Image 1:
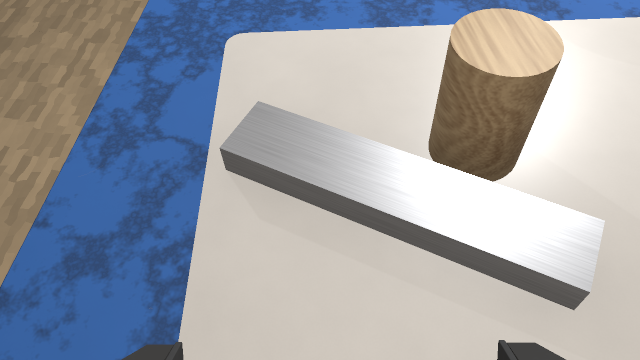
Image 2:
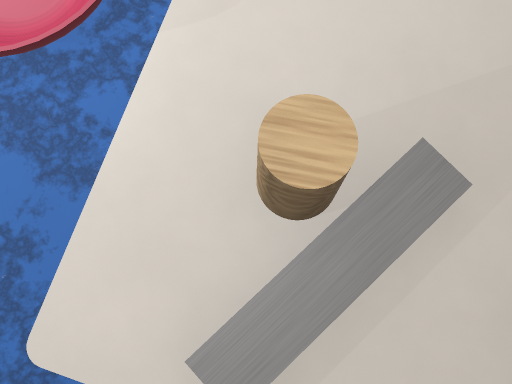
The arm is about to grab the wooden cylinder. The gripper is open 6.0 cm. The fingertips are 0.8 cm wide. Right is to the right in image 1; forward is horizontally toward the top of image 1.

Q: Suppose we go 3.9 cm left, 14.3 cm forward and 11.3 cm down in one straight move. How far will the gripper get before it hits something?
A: About 17.8 cm
